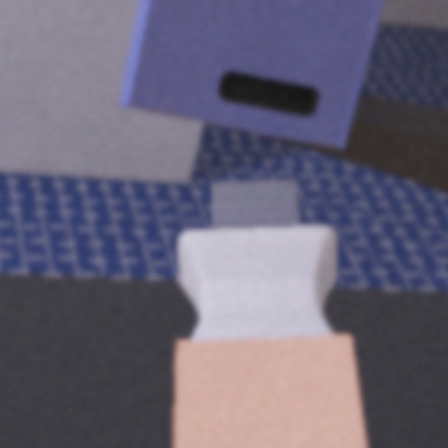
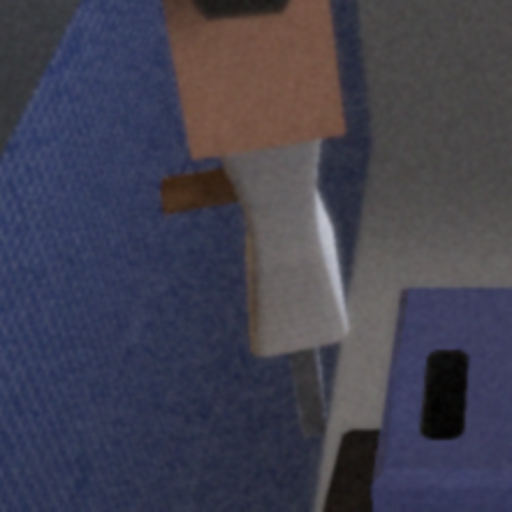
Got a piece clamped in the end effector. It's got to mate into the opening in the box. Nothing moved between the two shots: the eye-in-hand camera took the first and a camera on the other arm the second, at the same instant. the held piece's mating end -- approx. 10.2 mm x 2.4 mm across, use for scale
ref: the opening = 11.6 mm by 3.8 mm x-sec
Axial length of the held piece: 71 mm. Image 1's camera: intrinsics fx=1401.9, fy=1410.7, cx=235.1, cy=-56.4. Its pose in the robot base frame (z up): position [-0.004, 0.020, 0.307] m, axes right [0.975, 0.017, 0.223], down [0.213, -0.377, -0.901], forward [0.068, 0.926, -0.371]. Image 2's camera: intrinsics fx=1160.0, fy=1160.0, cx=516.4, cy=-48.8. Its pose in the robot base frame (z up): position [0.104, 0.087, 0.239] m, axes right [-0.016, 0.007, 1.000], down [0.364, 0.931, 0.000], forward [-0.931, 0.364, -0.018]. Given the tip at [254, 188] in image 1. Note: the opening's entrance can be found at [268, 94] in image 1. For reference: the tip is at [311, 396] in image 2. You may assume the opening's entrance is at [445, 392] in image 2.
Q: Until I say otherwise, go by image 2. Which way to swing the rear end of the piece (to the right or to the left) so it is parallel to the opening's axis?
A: right

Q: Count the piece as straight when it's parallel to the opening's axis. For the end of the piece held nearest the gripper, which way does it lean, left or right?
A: left

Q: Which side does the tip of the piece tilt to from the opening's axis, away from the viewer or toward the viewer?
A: away

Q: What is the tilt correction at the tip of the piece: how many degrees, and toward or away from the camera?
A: 2° toward the camera

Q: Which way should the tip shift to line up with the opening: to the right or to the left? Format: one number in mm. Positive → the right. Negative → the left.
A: 12.8

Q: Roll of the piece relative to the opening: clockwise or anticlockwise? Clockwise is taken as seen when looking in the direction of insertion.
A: anticlockwise

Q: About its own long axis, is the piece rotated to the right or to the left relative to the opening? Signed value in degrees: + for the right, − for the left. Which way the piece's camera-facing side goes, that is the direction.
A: 14
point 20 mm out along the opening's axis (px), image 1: [269, 183]
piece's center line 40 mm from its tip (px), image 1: [267, 430]
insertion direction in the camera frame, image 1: [0.02, -0.37, 0.93]
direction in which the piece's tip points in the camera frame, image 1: [-0.02, -0.42, 0.91]
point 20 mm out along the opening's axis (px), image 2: [440, 217]
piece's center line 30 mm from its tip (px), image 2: [270, 131]
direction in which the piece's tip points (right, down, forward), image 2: [0.04, 0.91, 0.41]
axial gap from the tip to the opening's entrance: 0.4 mm
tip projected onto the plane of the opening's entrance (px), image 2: [311, 399]
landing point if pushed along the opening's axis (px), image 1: [254, 187]

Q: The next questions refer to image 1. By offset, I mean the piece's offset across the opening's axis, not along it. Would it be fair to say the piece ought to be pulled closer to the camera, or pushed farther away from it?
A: pulled

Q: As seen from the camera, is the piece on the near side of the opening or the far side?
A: far

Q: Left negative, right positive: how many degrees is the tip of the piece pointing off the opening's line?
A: -2°

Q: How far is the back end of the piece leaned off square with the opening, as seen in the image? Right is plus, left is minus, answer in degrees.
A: 2°
